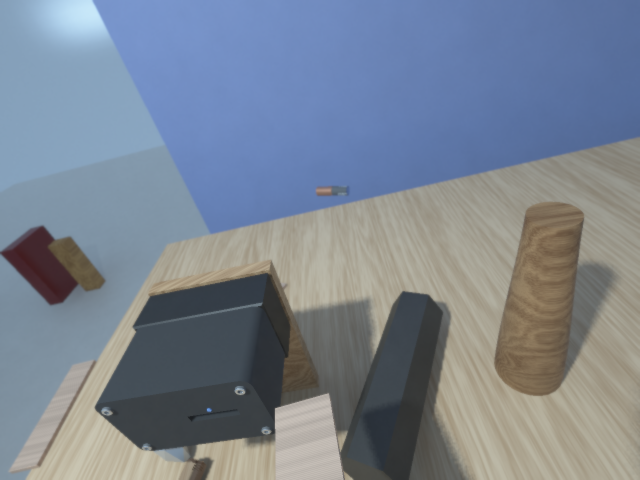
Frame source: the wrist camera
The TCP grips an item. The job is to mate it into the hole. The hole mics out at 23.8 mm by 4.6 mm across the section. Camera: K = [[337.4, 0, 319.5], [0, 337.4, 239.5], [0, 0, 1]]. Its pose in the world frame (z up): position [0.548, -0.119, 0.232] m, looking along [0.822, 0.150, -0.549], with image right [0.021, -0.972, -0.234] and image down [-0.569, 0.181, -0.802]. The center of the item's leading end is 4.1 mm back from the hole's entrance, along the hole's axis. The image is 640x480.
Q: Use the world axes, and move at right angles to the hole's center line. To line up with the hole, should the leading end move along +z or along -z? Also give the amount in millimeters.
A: -z, 6 mm

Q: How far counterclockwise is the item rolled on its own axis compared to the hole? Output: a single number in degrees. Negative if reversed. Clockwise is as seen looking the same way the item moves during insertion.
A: 0

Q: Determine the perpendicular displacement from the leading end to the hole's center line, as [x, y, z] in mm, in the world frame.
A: [-1.6, 43.4, -6.1]

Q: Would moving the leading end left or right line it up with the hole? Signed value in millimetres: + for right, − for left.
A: -37

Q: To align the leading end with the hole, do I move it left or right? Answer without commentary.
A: left

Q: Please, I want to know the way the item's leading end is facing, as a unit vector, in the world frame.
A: [0.98, 0.17, -0.09]

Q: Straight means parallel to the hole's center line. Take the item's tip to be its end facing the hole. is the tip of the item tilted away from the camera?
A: yes

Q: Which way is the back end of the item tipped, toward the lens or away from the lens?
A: Toward the lens

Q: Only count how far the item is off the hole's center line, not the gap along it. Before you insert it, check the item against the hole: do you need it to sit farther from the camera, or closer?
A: Farther

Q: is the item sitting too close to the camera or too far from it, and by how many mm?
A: too close to the camera, 23 mm

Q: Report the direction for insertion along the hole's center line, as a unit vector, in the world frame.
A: [1.00, 0.04, 0.00]

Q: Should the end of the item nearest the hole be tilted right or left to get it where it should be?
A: right

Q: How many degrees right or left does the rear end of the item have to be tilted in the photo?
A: 5° left.

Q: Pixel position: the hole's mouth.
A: (213, 415)

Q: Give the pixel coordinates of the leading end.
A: (303, 403)

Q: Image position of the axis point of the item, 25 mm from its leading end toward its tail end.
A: (308, 466)

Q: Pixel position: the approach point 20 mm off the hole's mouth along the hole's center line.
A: (201, 464)

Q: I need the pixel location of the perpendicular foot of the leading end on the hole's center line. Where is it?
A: (211, 424)

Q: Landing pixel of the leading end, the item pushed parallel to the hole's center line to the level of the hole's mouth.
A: (303, 394)

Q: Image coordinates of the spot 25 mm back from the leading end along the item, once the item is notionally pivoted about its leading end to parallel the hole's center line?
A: (301, 471)
